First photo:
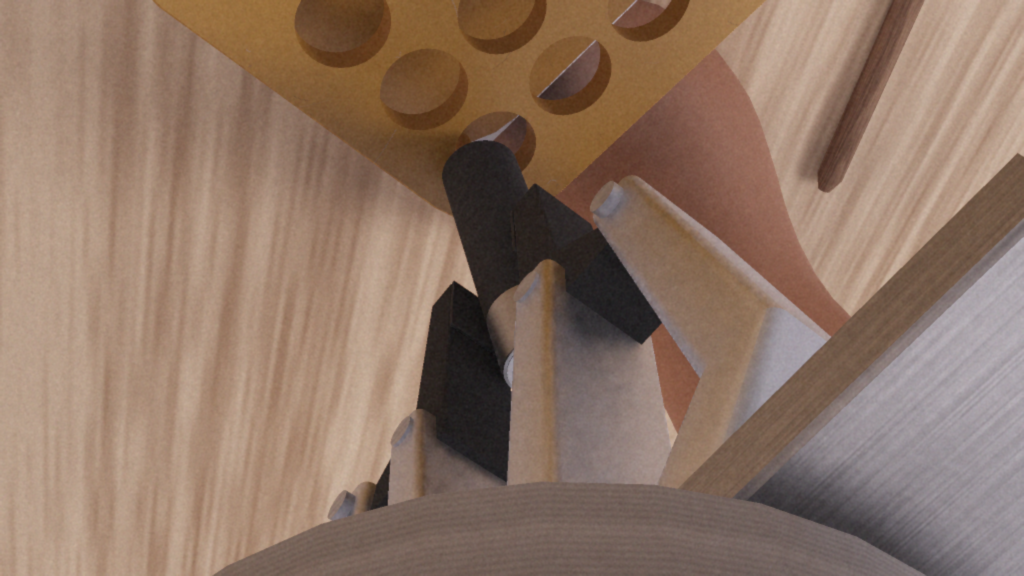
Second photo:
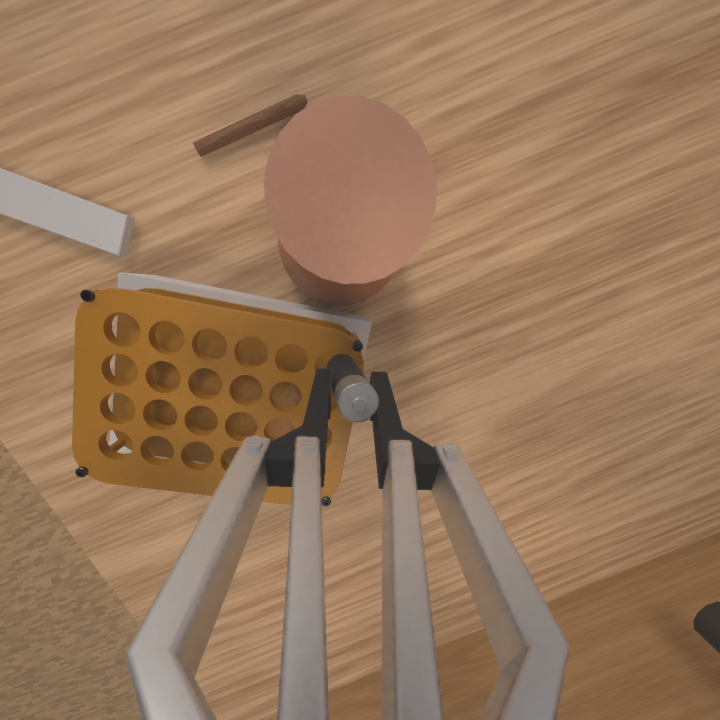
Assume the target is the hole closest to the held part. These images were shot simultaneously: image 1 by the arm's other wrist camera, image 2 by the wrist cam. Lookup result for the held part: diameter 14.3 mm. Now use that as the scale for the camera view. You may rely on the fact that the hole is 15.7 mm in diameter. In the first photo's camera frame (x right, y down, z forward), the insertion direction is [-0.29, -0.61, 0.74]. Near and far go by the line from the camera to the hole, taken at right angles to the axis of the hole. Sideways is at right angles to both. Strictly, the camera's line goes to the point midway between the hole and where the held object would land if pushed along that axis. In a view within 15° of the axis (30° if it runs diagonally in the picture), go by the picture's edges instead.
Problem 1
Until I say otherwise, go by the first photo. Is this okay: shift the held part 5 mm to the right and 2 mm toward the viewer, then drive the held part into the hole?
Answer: No. Swing the held part's tail end 5° to the right and 2° toward the viewer, pivoting on its tip. Then make that move, and guide it straight in.
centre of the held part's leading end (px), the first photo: [479, 170]
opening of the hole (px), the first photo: [495, 149]
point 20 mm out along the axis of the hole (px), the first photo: [528, 209]
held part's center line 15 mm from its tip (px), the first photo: [497, 221]
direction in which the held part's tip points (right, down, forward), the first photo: [-0.23, -0.67, 0.71]
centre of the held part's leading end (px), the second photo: [341, 367]
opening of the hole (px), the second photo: [330, 366]
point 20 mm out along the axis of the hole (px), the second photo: [330, 377]
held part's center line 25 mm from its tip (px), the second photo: [348, 382]
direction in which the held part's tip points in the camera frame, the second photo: [-0.18, -0.23, 0.96]
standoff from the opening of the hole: 1 mm
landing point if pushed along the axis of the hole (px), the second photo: [341, 367]
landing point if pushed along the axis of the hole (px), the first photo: [478, 168]

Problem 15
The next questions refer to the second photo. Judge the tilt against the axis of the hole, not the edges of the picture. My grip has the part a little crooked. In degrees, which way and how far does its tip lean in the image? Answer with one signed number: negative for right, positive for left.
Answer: 5°

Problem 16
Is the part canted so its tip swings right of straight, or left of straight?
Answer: Left
